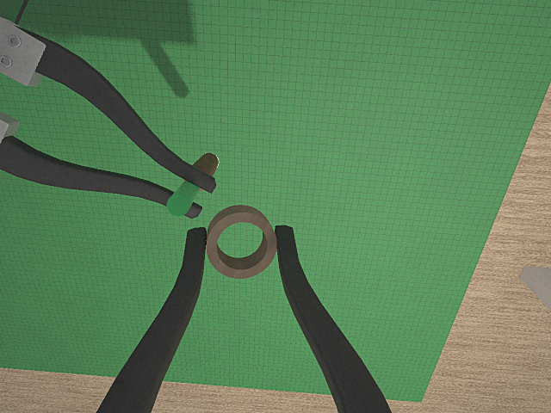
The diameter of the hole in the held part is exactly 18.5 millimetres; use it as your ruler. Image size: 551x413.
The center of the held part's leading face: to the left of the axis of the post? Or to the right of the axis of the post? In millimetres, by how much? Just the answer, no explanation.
26 mm right

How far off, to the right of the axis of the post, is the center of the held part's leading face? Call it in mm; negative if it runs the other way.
26

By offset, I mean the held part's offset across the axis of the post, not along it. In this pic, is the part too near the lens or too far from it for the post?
Too far

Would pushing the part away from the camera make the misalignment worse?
Yes

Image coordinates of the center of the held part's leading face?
(239, 236)

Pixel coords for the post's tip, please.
(178, 205)

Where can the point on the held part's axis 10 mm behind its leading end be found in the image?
(242, 245)

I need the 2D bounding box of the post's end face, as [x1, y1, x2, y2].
[166, 194, 189, 216]

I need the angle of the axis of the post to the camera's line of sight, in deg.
17

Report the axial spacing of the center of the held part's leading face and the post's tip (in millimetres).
1

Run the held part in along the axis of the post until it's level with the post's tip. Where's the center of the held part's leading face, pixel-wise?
(239, 235)

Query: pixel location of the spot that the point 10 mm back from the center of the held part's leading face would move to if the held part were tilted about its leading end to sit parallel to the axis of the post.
(239, 245)
